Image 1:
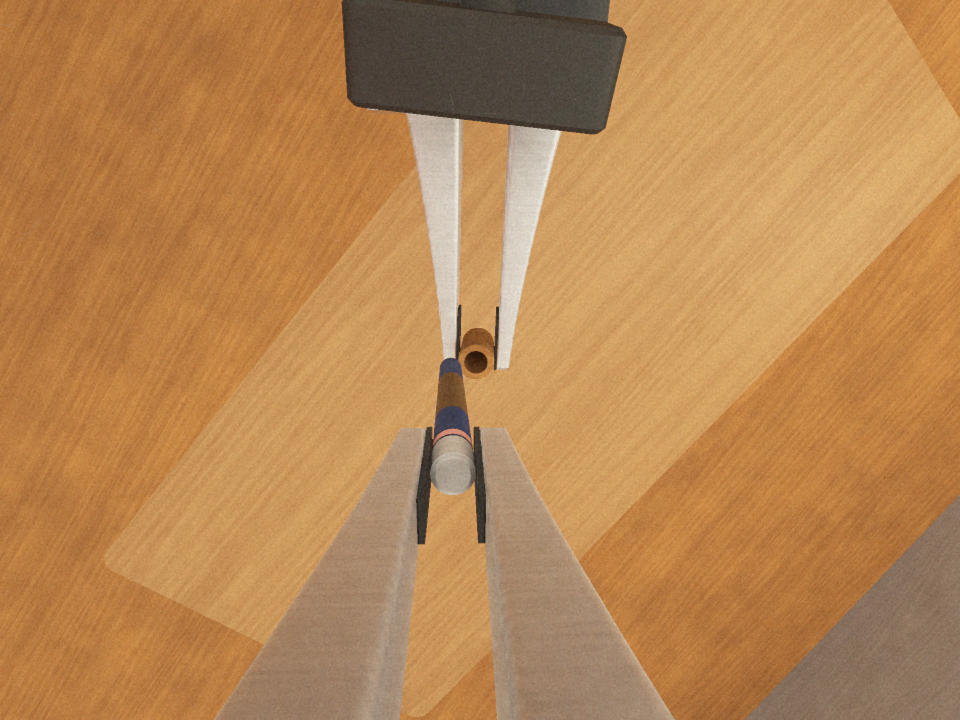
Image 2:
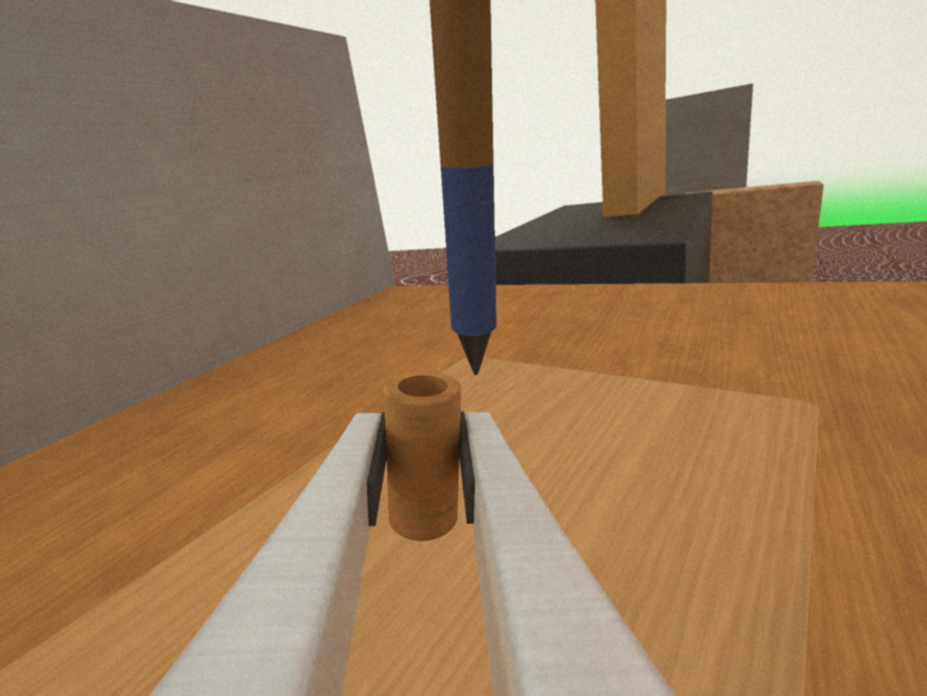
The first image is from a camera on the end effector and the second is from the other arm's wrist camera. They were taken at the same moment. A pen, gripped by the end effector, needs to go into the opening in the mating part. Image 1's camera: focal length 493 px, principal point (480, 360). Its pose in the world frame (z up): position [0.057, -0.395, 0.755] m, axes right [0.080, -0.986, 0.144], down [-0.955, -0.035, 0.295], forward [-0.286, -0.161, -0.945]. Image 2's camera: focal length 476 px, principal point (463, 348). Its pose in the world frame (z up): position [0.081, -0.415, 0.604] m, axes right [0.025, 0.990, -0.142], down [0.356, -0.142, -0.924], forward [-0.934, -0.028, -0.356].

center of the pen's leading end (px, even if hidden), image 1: (450, 363)
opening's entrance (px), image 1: (475, 362)
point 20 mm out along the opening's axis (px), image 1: (474, 378)
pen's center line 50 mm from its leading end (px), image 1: (451, 393)
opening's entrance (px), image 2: (422, 385)
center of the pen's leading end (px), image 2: (475, 374)
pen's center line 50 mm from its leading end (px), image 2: (463, 75)
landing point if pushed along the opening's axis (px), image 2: (475, 384)
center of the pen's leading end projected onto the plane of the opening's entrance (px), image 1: (450, 361)
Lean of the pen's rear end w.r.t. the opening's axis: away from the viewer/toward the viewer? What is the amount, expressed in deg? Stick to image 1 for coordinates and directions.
toward, 8 degrees
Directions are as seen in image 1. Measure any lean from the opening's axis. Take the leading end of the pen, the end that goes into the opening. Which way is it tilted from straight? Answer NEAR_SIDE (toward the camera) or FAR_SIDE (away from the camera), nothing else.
FAR_SIDE
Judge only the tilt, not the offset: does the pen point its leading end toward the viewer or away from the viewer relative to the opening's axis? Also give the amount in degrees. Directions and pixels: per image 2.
away, 7 degrees
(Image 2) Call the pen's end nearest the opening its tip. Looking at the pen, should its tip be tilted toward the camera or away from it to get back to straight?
toward
